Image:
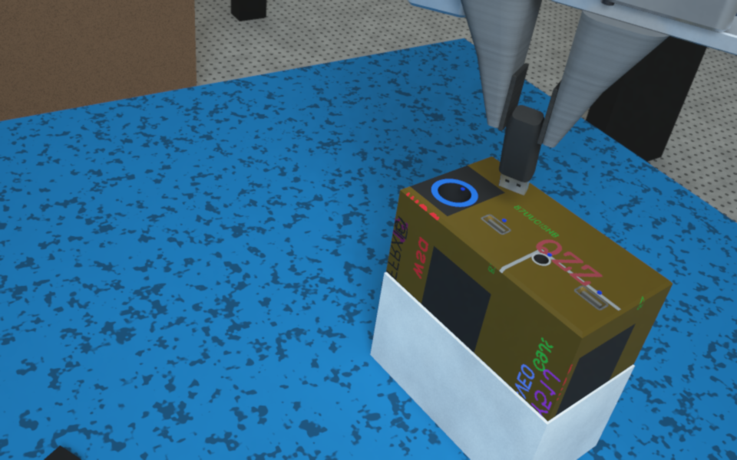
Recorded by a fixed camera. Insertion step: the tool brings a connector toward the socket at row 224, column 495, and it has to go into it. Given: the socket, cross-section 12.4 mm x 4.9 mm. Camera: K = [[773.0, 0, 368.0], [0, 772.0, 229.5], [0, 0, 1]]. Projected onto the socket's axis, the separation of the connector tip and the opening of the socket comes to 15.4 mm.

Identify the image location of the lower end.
[513, 187]
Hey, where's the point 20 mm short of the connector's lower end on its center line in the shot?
[519, 158]
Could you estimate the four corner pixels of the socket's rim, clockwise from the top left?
[482, 218], [490, 215], [509, 230], [501, 233]
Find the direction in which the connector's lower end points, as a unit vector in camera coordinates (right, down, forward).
[0.04, 0.55, 0.84]
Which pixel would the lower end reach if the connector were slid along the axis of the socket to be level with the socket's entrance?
[505, 214]
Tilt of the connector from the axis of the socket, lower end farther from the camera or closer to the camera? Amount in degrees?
20 degrees farther
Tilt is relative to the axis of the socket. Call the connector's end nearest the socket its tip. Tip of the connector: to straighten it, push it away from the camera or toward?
Toward
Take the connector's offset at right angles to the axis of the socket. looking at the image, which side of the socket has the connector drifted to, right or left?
right
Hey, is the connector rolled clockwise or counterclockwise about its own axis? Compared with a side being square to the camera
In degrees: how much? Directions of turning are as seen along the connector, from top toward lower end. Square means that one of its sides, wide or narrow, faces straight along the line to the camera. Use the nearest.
14 degrees clockwise
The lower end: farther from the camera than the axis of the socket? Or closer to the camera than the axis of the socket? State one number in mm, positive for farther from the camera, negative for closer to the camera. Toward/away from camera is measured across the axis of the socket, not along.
9.3
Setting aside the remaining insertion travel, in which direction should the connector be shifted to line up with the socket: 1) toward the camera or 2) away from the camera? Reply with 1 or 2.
1
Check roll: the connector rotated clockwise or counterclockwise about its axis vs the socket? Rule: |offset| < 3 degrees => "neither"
counterclockwise
